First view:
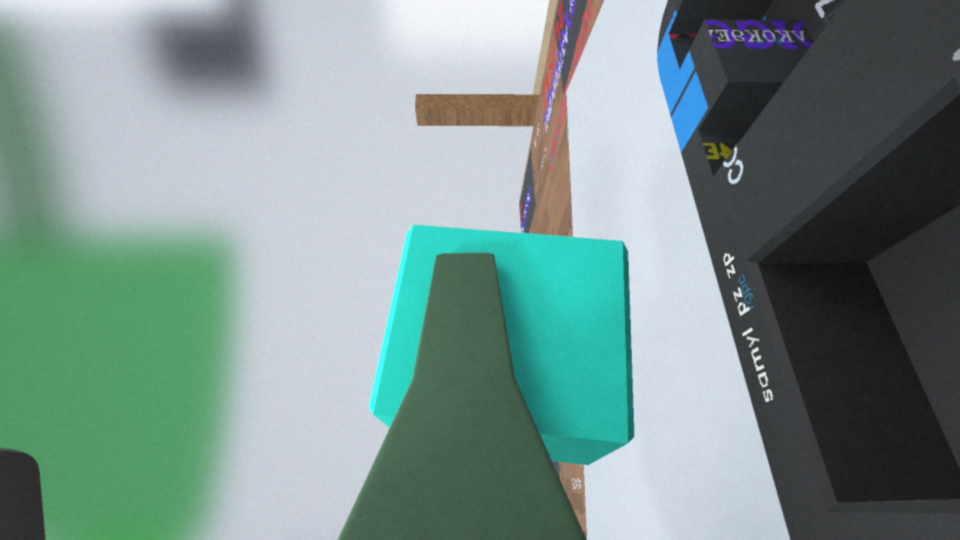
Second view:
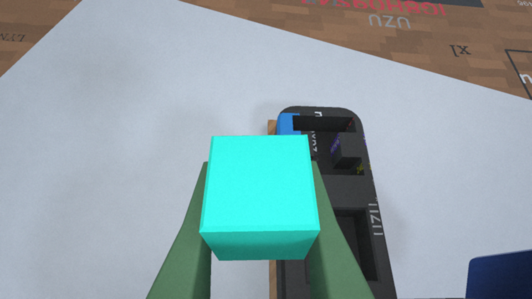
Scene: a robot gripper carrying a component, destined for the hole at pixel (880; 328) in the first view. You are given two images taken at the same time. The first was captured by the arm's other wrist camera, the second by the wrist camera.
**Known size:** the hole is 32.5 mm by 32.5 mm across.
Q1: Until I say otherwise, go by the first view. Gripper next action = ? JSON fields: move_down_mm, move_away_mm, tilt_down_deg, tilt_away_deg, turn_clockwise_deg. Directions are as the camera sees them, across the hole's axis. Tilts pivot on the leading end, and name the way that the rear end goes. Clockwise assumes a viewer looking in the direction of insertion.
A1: {"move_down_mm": -3.9, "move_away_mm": -38.2, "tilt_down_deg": 7, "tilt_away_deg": -6, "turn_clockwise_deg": 0}
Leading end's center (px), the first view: (610, 362)
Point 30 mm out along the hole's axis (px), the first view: (597, 332)
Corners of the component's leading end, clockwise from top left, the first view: (628, 251), (634, 436), (595, 459), (595, 317)
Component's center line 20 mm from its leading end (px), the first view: (501, 352)
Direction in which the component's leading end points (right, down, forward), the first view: [0.99, 0.09, -0.08]
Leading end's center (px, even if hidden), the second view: (261, 219)
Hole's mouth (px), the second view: (339, 243)
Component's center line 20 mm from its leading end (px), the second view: (260, 200)
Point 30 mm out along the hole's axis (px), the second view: (364, 233)
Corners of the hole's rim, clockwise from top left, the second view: (302, 208), (366, 209), (379, 281), (307, 281)
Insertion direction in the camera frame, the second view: [-0.07, 0.44, 0.89]
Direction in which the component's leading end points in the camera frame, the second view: [0.00, 0.57, 0.82]
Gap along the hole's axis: 16.9 mm
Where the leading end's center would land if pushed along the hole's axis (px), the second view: (259, 227)
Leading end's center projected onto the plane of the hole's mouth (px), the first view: (701, 361)
